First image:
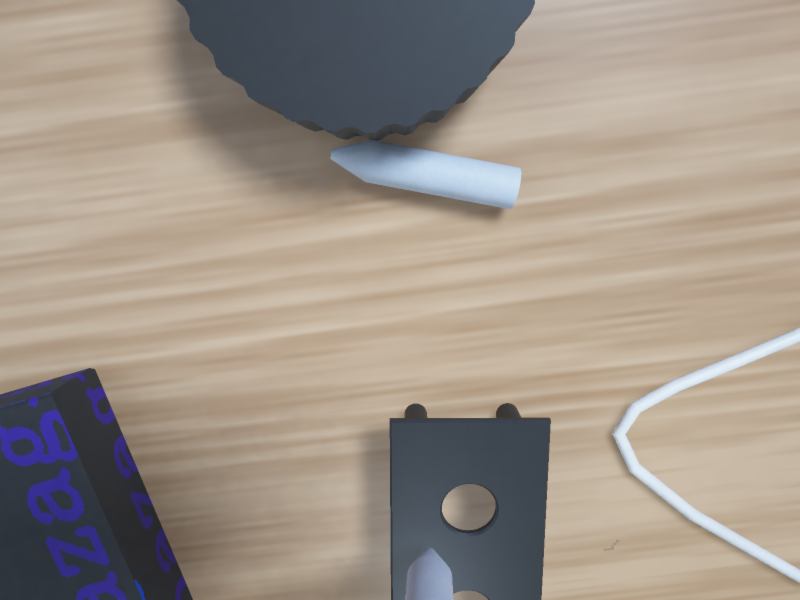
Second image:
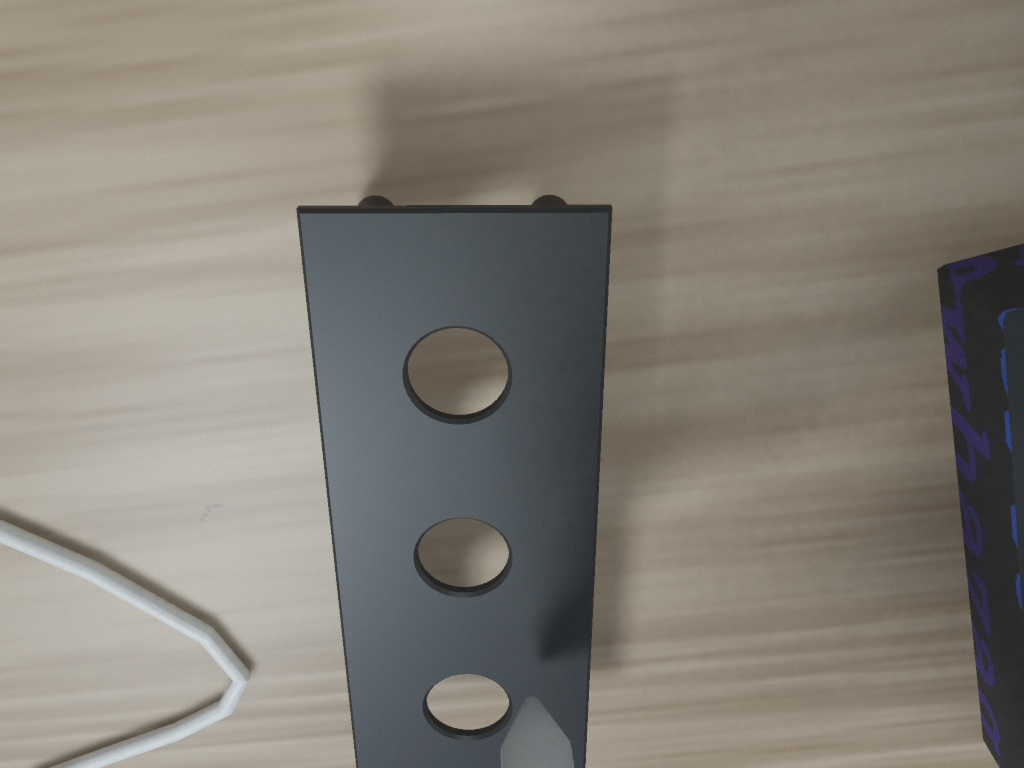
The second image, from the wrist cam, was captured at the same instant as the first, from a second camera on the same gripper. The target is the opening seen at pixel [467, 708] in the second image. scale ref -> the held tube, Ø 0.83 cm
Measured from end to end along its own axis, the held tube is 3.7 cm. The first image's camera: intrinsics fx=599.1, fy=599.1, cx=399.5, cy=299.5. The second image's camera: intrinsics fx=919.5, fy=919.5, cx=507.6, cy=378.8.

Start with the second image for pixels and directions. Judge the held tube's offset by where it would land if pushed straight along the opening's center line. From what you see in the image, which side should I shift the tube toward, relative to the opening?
The left

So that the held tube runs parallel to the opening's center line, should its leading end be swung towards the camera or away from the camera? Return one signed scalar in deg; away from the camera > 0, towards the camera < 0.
0.6

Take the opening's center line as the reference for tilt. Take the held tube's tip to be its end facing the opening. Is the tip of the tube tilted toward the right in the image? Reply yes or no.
no

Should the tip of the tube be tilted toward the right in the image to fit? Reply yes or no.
yes

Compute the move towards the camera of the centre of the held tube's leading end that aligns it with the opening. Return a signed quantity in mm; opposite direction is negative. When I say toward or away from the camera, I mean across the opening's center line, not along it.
-6.2
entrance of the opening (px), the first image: [469, 510]
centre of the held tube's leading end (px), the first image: [429, 552]
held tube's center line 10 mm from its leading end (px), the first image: [429, 586]
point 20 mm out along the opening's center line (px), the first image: [482, 575]
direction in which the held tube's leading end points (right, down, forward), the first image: [0.05, -0.20, 0.98]
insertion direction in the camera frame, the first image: [0.00, -0.21, 0.98]
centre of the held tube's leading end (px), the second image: [531, 702]
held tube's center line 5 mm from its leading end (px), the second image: [534, 734]
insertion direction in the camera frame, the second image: [0.00, -0.44, 0.90]
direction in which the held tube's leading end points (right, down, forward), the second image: [-0.05, -0.45, 0.89]
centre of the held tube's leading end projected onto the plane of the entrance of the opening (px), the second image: [530, 673]
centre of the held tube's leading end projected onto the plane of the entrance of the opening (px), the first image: [428, 537]
